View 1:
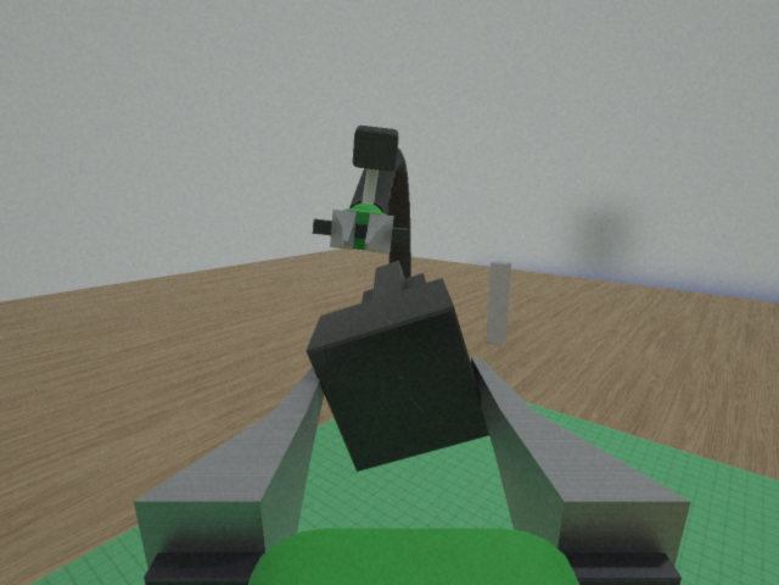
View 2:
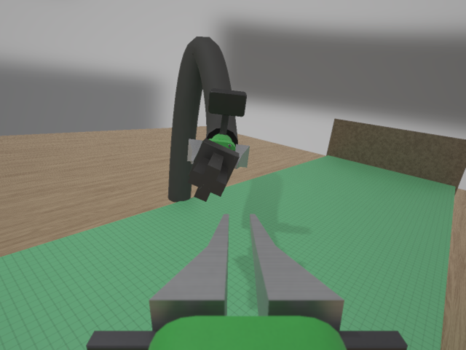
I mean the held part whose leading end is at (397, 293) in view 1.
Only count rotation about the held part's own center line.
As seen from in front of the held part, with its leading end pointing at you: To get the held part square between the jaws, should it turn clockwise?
No
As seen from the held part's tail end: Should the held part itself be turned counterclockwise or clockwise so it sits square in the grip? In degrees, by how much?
Clockwise, 18 degrees
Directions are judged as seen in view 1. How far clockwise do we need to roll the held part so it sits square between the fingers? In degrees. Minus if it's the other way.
18
